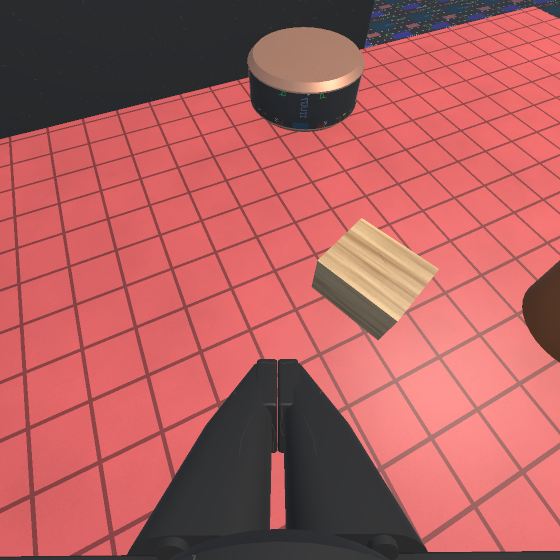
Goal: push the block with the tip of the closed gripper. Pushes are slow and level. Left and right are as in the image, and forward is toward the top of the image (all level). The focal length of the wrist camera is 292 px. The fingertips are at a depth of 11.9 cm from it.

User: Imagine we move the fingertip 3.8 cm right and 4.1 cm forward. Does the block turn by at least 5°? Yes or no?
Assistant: No

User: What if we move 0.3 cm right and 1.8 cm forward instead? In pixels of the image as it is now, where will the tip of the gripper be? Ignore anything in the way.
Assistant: (284, 336)

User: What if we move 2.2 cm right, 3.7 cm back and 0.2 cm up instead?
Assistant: (341, 491)

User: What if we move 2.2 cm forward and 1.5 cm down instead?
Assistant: (277, 338)
